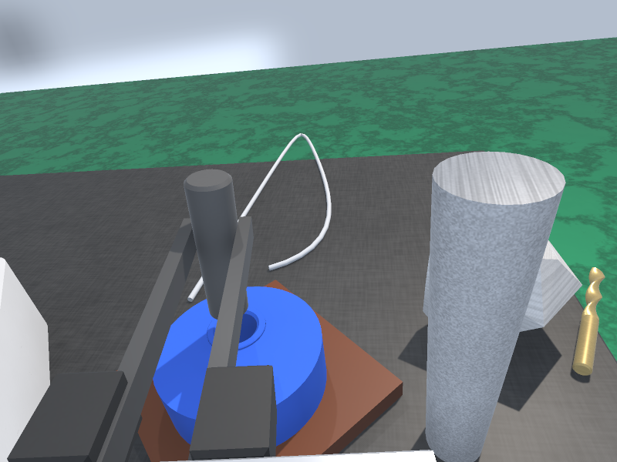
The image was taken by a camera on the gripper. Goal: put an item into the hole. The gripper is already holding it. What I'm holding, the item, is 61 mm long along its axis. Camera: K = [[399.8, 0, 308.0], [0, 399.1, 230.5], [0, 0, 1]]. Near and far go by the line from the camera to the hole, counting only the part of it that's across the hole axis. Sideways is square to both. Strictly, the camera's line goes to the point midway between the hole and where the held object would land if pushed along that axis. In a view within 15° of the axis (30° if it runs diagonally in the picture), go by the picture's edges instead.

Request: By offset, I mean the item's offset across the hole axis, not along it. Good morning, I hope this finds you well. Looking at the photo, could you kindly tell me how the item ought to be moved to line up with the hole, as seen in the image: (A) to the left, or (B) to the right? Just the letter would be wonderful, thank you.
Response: B
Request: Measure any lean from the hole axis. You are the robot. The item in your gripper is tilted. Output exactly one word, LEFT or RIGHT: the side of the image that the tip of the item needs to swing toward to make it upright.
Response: RIGHT
